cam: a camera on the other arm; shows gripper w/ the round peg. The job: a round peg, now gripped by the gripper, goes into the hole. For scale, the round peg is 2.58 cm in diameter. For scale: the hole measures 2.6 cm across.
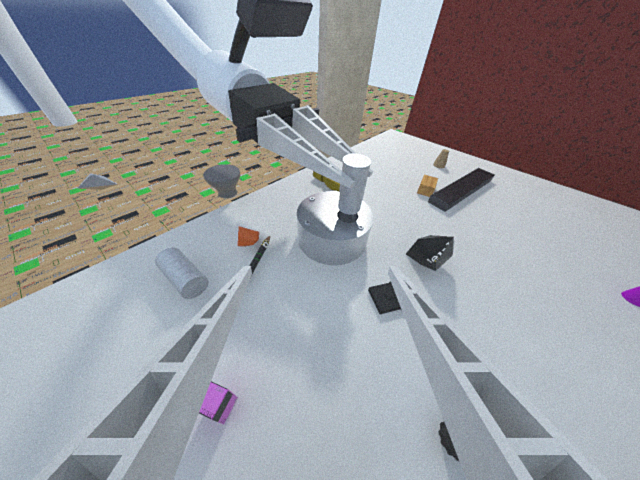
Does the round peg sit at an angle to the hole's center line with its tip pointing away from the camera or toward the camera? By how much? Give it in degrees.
toward, 0.1°
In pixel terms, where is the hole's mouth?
[347, 215]
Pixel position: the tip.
[349, 207]
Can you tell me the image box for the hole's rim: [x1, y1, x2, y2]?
[336, 208, 359, 222]
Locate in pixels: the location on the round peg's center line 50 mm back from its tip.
[356, 164]
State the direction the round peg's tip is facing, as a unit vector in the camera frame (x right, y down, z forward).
[-0.04, 0.70, 0.72]
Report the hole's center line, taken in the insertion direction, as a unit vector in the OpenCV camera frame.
[-0.04, 0.70, 0.72]
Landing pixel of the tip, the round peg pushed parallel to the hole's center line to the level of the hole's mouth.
[347, 215]
